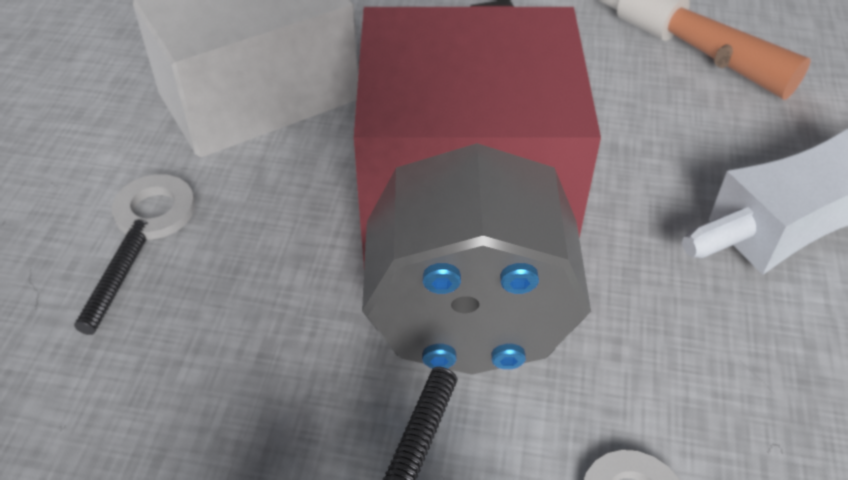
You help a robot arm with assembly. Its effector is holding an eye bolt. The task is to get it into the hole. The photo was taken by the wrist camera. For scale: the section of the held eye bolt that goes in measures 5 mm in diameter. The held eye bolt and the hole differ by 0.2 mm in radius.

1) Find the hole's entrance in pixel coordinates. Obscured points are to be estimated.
(465, 304)
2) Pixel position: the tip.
(444, 374)
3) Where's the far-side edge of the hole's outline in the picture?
(465, 313)
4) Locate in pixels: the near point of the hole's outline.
(465, 296)
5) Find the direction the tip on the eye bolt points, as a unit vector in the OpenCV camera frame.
[0.36, -0.70, 0.62]
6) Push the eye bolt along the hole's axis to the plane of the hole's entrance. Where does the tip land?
(442, 288)
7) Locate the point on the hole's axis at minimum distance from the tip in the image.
(469, 390)
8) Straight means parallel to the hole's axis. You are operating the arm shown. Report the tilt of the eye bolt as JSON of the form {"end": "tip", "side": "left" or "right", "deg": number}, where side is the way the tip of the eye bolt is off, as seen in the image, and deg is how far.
{"end": "tip", "side": "right", "deg": 21}
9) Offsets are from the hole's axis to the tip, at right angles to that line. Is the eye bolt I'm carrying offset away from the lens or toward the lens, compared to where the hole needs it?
It's offset toward the lens.
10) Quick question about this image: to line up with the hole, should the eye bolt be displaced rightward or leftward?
It should be displaced rightward.
